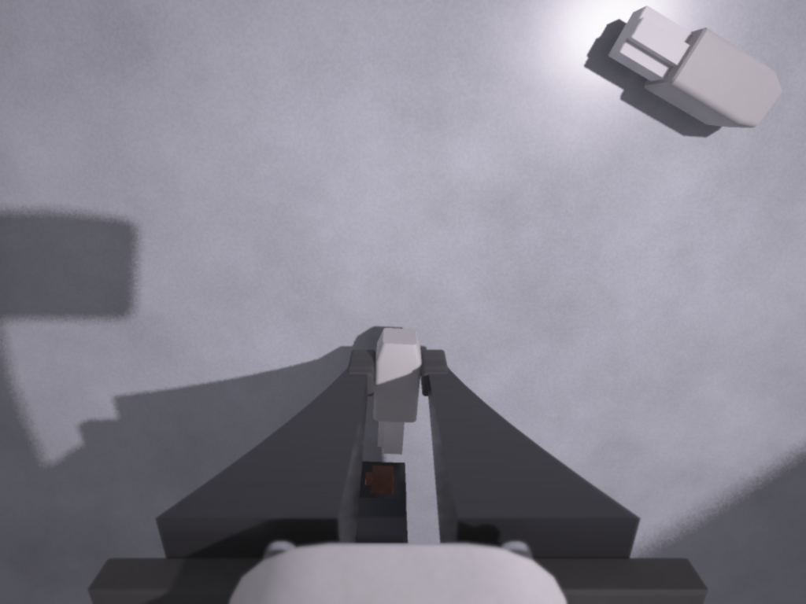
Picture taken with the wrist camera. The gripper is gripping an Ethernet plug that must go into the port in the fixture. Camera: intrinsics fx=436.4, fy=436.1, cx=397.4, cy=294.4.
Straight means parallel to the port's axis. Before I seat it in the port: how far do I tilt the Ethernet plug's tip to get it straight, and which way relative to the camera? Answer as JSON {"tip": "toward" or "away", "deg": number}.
{"tip": "toward", "deg": 2}
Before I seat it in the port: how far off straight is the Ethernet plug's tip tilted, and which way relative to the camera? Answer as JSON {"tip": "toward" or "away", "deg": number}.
{"tip": "away", "deg": 2}
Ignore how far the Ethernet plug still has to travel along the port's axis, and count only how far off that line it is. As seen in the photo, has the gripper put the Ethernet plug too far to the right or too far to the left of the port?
It has put it too far to the right.
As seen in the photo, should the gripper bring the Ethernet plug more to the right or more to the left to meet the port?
It should bring it more to the left.
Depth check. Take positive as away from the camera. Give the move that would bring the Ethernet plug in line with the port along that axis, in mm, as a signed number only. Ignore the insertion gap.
-14.0
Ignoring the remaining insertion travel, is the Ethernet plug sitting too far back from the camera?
Yes.
